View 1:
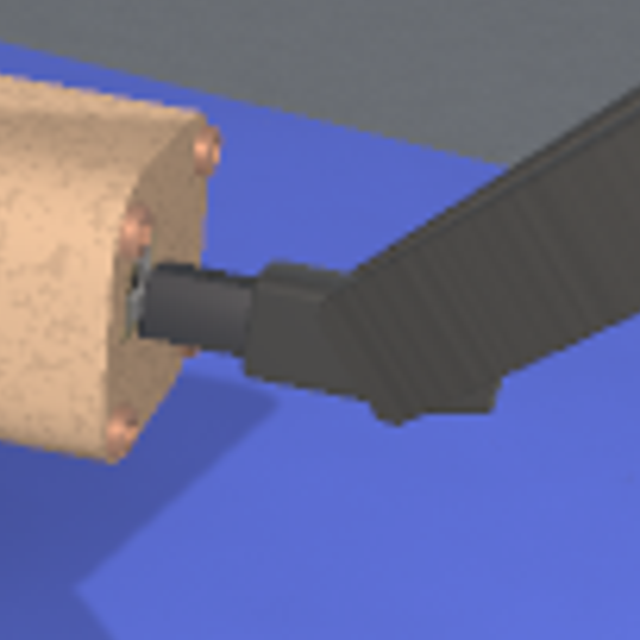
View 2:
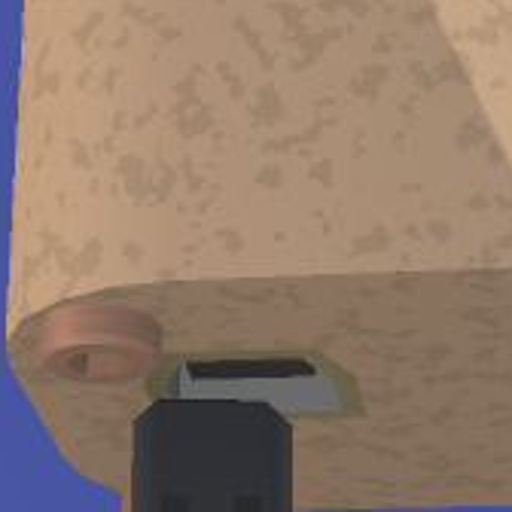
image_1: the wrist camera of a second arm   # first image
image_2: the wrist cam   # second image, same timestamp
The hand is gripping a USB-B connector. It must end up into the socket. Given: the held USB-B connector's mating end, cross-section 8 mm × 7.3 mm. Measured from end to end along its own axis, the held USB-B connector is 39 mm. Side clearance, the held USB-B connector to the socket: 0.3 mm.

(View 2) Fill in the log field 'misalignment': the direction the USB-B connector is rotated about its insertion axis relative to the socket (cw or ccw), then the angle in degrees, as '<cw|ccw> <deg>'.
cw 8
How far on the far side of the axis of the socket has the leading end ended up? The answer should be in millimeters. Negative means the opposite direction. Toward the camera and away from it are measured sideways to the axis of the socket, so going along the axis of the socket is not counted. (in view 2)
+0.4
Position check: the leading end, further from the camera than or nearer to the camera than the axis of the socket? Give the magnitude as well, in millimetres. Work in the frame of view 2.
further, 0.4 mm
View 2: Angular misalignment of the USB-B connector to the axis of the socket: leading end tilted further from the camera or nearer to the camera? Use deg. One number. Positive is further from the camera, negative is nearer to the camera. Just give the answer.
0
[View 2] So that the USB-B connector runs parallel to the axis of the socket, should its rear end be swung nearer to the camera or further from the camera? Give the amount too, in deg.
0 deg
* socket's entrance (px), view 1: [140, 285]
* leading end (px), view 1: [150, 296]
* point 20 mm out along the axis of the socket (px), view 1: [316, 320]
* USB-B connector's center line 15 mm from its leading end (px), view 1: [283, 322]
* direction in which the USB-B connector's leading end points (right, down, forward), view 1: [-0.98, -0.20, 0.09]
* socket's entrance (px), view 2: [250, 386]
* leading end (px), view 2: [212, 422]
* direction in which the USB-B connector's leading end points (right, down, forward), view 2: [0.04, -0.81, 0.58]
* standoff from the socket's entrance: 1.8 mm
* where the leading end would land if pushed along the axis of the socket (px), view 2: [212, 388]
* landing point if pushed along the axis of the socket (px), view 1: [134, 293]
